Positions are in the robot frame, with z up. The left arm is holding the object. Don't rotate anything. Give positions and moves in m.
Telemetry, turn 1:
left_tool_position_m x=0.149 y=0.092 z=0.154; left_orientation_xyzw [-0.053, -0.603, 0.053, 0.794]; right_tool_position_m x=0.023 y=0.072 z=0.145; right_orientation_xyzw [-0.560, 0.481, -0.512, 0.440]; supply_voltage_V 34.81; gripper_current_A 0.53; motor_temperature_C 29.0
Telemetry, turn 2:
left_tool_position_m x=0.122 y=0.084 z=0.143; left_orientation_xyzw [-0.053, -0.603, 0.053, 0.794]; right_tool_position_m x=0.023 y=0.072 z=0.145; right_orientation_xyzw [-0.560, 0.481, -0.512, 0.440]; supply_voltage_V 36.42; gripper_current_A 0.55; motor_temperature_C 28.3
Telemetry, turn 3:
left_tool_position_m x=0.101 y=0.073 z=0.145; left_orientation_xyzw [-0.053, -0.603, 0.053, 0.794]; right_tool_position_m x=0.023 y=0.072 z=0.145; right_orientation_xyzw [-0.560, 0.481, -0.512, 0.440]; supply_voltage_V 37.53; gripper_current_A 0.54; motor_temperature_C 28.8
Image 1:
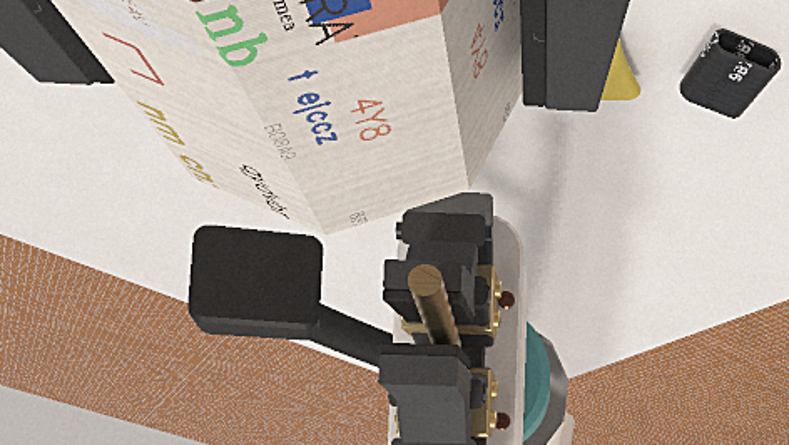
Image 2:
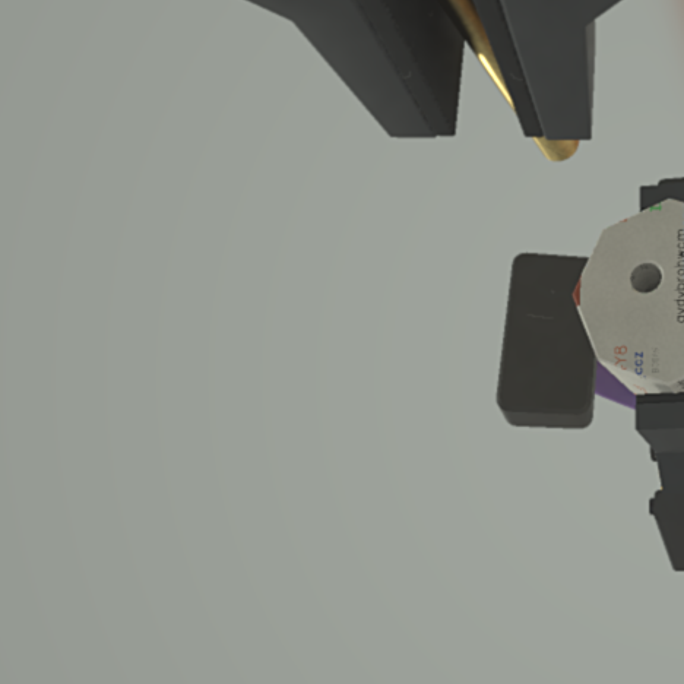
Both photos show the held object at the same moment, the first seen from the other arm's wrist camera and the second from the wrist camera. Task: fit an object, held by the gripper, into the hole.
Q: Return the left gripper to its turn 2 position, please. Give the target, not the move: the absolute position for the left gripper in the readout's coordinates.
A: x=0.122 y=0.084 z=0.143

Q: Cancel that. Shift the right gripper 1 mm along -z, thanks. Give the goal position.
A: x=0.023 y=0.072 z=0.144
